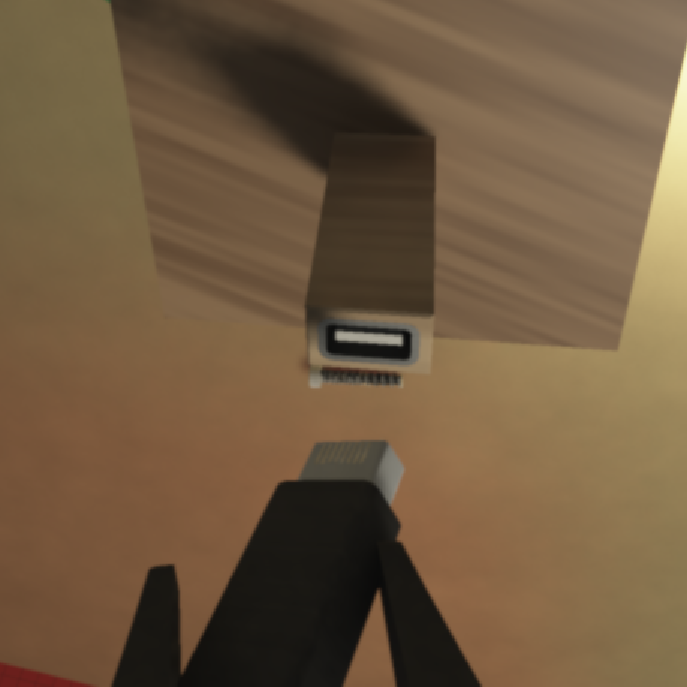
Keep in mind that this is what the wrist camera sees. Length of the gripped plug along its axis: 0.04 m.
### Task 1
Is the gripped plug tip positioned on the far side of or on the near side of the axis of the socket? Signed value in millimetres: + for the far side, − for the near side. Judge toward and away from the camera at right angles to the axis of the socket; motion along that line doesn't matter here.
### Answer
5.3
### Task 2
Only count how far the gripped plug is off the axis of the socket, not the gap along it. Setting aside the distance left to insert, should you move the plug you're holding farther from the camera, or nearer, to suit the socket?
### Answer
Nearer
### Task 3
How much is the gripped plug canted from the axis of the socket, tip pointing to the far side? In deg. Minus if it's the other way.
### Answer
0
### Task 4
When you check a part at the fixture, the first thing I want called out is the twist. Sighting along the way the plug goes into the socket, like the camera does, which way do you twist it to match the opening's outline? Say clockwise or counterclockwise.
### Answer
clockwise
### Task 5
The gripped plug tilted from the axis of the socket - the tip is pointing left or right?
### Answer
right
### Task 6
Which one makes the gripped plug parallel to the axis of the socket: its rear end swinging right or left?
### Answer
right
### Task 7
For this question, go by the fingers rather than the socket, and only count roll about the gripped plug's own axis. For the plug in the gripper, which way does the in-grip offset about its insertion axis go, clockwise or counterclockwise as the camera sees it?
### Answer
counterclockwise
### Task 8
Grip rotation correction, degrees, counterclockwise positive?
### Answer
-28°
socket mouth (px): (368, 342)
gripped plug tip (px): (359, 455)
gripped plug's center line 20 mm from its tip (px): (299, 591)
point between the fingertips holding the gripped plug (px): (276, 565)
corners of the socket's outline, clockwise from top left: (325, 323), (412, 329), (410, 361), (326, 354)
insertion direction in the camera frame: [0.16, -0.57, 0.81]
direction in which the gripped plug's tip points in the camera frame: [0.42, -0.53, 0.74]
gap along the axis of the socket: 15.0 mm
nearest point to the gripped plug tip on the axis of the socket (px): (360, 429)
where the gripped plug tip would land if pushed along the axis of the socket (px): (366, 367)
